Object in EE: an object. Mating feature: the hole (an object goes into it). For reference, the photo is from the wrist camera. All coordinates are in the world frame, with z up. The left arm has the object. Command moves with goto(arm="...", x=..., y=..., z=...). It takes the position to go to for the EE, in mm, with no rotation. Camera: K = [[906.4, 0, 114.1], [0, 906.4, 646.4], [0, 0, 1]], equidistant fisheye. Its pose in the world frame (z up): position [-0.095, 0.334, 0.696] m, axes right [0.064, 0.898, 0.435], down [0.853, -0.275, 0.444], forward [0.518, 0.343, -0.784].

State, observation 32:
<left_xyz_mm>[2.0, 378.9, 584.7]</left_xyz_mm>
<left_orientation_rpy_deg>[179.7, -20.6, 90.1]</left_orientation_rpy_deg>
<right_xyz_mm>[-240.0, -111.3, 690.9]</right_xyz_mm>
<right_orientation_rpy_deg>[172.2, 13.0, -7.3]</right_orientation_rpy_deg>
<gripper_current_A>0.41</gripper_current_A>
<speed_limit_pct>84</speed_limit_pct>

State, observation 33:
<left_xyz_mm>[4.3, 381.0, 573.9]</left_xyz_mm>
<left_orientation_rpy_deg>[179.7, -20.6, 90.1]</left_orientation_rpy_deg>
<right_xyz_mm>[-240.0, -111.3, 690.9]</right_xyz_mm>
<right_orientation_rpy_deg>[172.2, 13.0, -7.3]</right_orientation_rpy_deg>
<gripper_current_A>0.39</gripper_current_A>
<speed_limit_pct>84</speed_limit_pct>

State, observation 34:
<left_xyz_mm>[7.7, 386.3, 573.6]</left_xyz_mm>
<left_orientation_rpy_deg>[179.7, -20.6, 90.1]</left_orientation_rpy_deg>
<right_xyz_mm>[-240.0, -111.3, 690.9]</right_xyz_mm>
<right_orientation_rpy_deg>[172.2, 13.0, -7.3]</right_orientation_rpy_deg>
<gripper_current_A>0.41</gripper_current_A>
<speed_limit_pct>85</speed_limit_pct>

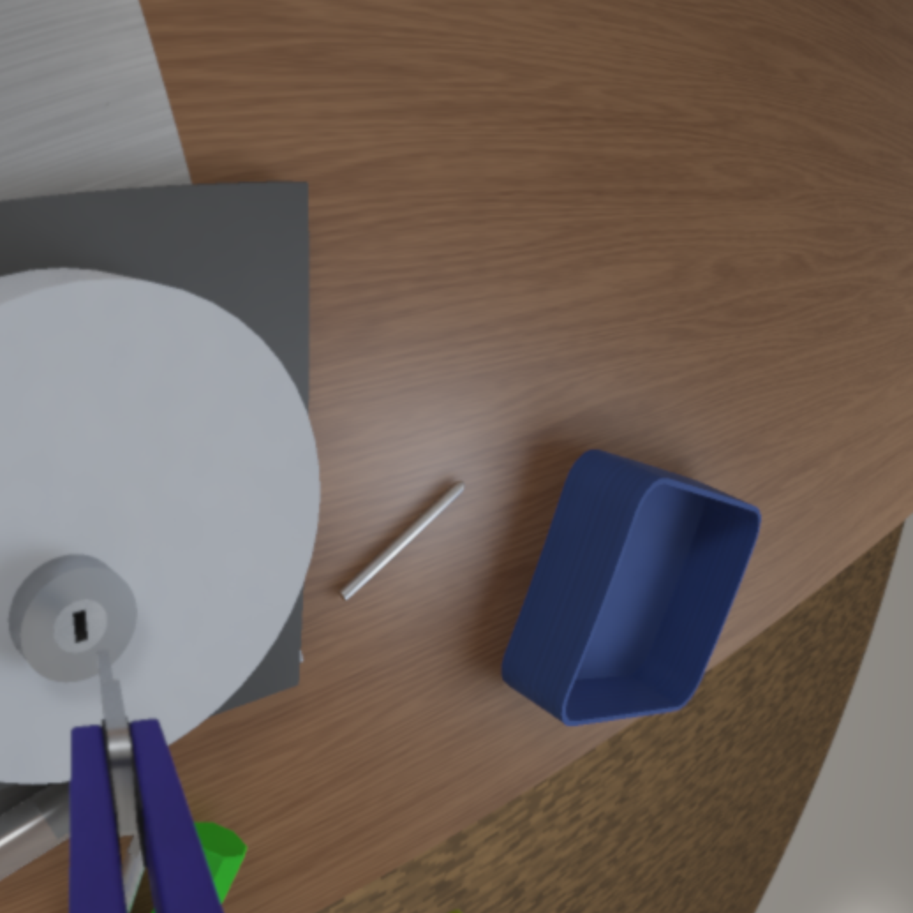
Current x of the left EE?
7.7
